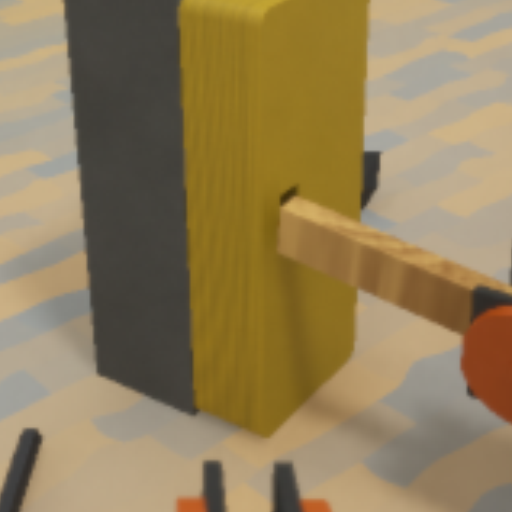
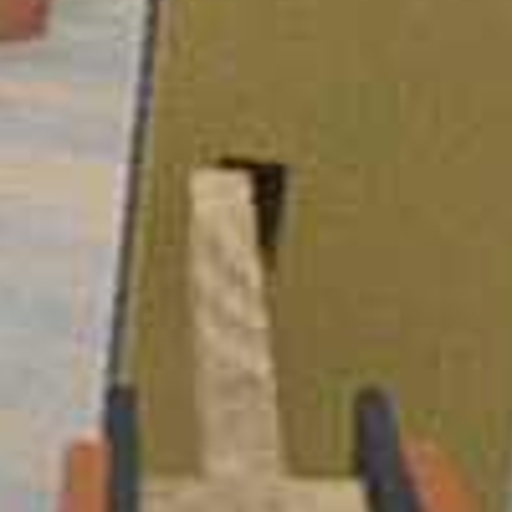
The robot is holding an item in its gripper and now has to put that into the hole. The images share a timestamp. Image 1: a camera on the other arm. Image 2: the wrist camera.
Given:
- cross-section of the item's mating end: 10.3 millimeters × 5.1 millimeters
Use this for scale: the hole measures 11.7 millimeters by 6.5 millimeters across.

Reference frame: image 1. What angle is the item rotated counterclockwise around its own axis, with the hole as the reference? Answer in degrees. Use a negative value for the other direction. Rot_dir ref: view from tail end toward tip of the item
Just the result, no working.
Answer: 5

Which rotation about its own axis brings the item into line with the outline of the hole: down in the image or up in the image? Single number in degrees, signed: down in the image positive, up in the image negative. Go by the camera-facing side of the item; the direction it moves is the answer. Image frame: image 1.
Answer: -5

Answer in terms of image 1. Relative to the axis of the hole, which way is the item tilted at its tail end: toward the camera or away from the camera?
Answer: away

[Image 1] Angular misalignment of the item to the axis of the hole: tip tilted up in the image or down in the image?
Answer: up

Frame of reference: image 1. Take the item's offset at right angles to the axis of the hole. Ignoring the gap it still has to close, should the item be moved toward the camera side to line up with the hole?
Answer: No

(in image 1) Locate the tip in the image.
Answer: x=285, y=223

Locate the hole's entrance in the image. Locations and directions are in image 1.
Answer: x=289, y=216

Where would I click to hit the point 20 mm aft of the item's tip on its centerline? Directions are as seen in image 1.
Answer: x=379, y=264

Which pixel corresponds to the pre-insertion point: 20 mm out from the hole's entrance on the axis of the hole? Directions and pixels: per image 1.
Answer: x=383, y=245

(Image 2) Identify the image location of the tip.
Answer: x=218, y=219

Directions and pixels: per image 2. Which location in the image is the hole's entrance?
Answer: x=246, y=219

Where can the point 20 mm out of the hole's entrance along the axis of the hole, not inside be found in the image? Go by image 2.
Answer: x=263, y=316

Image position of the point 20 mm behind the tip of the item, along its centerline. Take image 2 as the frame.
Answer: x=228, y=346

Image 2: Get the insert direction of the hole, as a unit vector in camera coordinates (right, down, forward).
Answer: [-0.01, -0.26, 0.96]

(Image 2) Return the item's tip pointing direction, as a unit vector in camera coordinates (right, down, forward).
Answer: [0.00, -0.39, 0.92]

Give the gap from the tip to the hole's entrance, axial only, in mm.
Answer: 1

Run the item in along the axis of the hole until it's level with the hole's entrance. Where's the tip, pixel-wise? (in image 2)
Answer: x=217, y=216

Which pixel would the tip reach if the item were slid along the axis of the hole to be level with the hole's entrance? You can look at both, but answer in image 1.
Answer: x=281, y=222
